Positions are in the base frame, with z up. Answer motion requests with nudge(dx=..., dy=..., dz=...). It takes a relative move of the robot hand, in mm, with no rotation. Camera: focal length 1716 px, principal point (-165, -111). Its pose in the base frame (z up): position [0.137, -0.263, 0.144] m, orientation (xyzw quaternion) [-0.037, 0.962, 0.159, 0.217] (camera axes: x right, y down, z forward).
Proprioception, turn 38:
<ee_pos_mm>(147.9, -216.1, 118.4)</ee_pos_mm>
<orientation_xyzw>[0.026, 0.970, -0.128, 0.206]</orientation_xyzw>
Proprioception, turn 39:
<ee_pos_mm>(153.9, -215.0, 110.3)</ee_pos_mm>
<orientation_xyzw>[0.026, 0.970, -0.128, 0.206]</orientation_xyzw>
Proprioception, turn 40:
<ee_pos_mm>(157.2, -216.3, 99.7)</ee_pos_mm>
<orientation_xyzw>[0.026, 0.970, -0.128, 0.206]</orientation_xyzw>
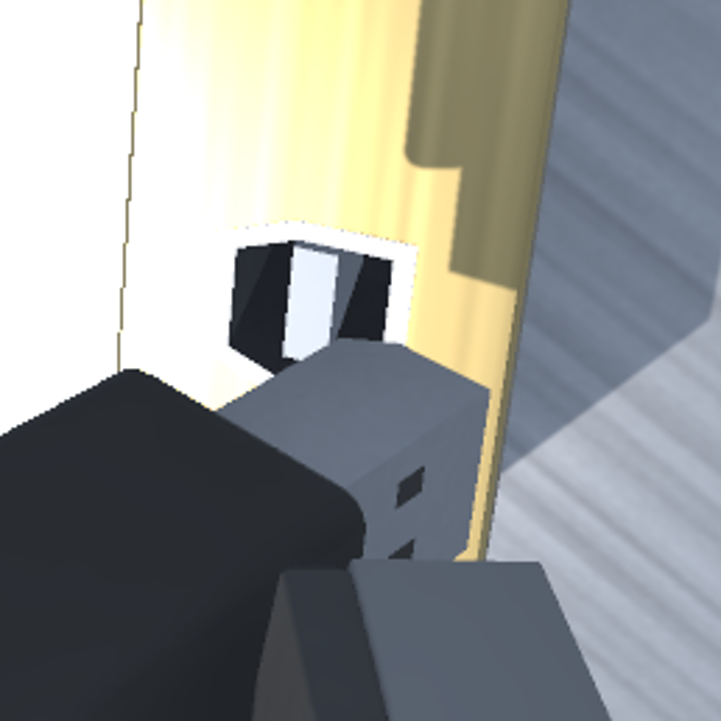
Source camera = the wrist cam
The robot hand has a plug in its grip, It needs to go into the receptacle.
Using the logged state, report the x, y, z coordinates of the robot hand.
(157.2, -216.3, 99.7)
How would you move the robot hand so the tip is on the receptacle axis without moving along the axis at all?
nudge(dx=6.0, dy=1.3, dz=0.0)
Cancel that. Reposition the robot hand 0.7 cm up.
nudge(dx=0.0, dy=0.0, dz=7.0)
